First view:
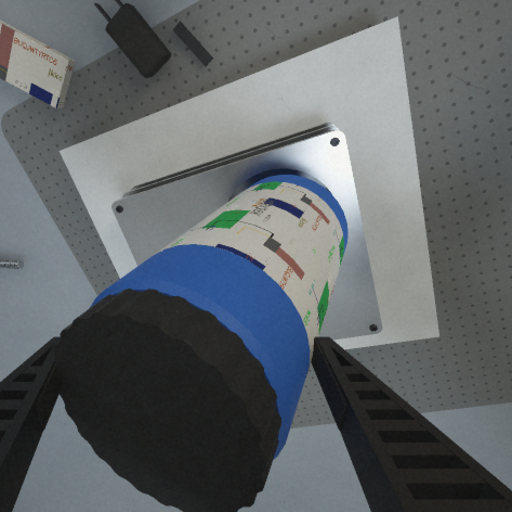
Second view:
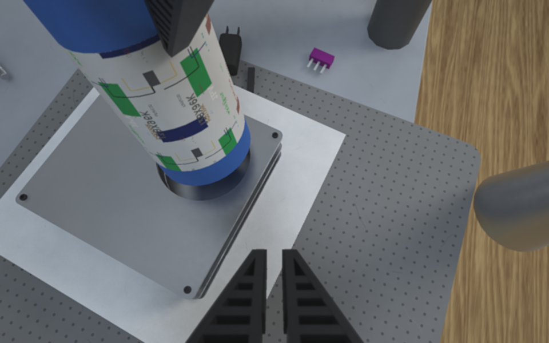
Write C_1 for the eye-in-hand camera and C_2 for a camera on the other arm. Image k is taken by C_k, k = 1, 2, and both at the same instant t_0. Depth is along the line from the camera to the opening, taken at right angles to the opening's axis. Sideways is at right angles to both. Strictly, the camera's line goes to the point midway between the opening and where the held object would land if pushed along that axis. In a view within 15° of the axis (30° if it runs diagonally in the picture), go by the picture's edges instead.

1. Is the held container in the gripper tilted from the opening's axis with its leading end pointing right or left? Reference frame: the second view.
right

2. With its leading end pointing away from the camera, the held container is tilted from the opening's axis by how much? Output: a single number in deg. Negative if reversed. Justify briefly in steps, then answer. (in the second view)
If it were straight, the held container would be seen about 27° from end-on
It's seen about 42° from end-on
Its tail end leans 42 - 27 = 15° away from the camera, so its leading end points towards the camera
=> -15

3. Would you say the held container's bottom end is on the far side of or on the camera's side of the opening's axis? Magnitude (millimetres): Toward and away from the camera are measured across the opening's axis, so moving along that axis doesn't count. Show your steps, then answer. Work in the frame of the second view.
The second view: leading end at [205, 146], opening at [203, 155]
The first view: leading end at [286, 231], opening at [279, 225]
Let g be the gap along the axis, d the offset away from the second view's camera, and s the offset to the right in the second view
s ≈ 4.1 mm
In the second view it looks 4.9 mm out along the axis: 0.44 g + 0.9 d - 0.02 s = 4.9
In the first view it looks 3.3 mm out along the axis: 0.36 g - 0.38 d - 0.85 s = 3.3
Solving: g = 16.3 mm, d = -2.4 mm
=> 2.4 mm to the camera's side
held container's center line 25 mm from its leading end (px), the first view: [274, 247]
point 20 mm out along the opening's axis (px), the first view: [279, 238]
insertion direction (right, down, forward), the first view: [0.20, -0.43, 0.88]
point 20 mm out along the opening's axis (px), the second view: [197, 143]
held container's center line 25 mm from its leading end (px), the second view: [192, 123]
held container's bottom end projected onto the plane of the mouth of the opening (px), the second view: [209, 155]
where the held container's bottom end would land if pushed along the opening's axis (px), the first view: [285, 221]
